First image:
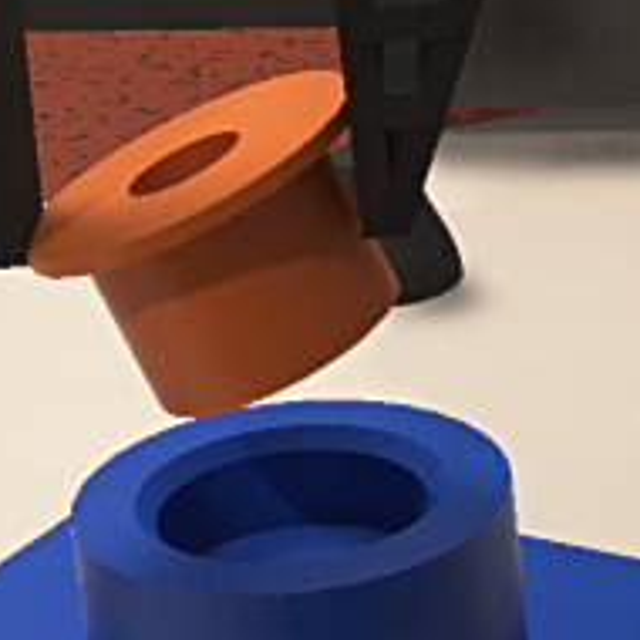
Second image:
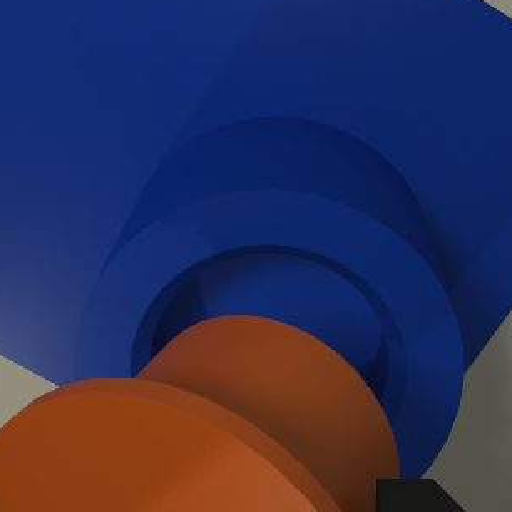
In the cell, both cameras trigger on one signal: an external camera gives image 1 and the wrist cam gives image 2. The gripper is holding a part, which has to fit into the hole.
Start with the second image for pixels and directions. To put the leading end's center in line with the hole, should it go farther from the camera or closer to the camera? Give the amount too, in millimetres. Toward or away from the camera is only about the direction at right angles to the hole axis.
Farther, 2.2 mm

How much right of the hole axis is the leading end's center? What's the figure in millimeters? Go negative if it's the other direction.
0.2
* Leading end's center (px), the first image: [278, 342]
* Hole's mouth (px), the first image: [289, 489]
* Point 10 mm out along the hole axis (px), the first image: [279, 399]
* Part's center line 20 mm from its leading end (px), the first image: [188, 173]
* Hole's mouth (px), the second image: [268, 374]
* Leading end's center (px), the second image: [265, 444]
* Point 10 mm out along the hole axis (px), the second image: [264, 429]
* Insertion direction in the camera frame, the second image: [0.00, -0.20, 0.98]
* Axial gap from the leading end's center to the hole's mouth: 15.2 mm
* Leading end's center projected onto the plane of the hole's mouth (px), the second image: [271, 357]
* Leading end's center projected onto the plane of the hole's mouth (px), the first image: [294, 480]
